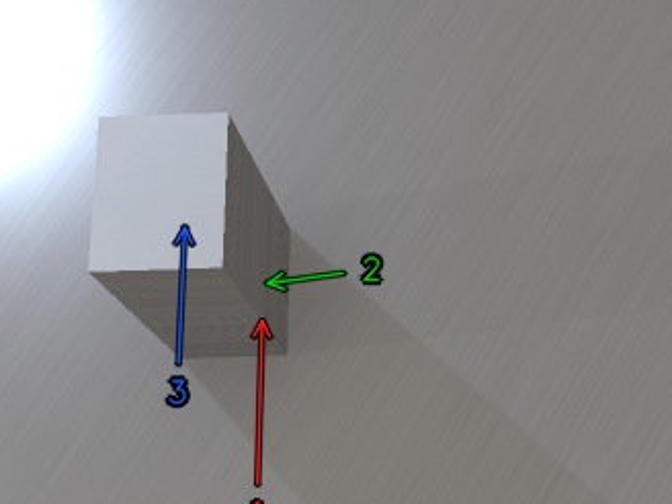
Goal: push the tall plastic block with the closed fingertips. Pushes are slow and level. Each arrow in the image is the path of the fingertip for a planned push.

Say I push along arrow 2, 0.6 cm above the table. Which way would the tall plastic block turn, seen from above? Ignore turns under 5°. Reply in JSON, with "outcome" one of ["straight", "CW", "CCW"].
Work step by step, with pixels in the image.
The push goes from [343, 273] to [267, 283].
In the image, it goes mostly left.
The center of mass is at [202, 247]. Projected to the push's height, it's at [232, 288].
The push's line passes through the center of mass.
Pushing left, through the center of mass, slides it with almost no turn.
Answer: {"outcome": "straight"}
